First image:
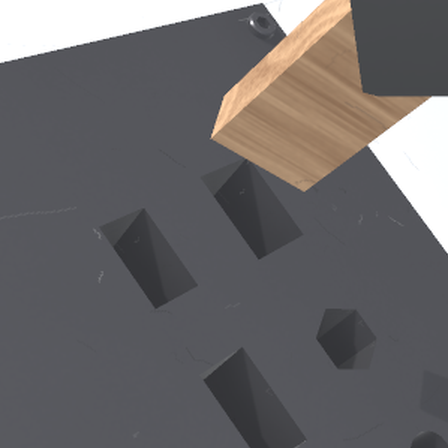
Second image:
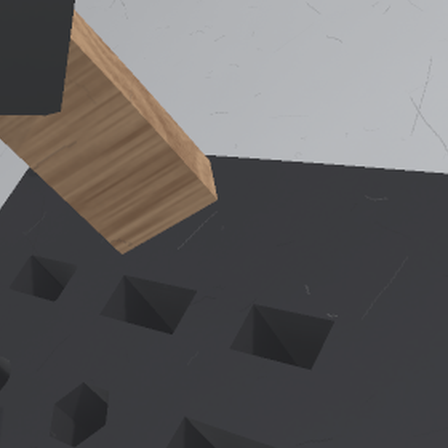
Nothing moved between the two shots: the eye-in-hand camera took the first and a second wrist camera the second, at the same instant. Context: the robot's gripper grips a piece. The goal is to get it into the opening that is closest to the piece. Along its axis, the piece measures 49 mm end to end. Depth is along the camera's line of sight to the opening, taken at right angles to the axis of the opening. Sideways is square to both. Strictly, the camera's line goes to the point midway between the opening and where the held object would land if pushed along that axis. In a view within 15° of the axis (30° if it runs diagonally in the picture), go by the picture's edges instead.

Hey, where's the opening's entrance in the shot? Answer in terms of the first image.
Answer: [149, 256]
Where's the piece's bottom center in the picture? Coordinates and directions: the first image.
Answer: [263, 145]
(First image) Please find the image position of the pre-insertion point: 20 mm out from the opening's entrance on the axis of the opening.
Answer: [205, 191]
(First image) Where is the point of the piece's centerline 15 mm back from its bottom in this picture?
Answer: [332, 87]
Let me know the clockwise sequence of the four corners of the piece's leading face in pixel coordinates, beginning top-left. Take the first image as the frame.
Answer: [223, 96], [312, 150], [303, 192], [209, 139]
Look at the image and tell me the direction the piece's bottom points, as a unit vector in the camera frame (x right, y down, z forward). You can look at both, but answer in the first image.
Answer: [-0.66, 0.44, 0.60]
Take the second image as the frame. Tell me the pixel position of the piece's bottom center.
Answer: [167, 208]
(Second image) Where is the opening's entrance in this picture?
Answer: [281, 335]
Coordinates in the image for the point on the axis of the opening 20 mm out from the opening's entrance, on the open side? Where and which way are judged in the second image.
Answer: [225, 258]
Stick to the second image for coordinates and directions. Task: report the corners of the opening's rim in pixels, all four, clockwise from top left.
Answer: [253, 303], [334, 321], [310, 370], [229, 348]
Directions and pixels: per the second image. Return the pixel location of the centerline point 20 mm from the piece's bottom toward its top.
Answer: [67, 105]
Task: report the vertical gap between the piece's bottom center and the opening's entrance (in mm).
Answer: 33.0 mm
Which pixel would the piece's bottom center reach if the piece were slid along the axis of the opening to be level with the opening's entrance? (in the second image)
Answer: [269, 344]
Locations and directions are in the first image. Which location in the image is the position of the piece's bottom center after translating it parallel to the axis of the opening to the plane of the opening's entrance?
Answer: [163, 258]
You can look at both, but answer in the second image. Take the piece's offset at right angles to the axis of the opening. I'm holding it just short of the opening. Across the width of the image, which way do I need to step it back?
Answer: To the right.
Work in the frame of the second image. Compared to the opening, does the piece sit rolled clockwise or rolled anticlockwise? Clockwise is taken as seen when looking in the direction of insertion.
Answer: anticlockwise
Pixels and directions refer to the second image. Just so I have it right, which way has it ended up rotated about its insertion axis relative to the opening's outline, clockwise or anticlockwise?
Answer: Anticlockwise
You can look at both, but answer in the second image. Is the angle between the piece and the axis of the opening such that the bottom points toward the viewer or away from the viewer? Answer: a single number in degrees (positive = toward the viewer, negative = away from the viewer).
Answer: 4
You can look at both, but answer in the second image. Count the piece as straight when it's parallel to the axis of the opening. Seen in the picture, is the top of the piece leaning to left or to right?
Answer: left
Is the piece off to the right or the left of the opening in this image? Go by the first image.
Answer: The right
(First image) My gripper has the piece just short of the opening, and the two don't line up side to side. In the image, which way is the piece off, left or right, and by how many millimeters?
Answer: Right, 1.8 mm
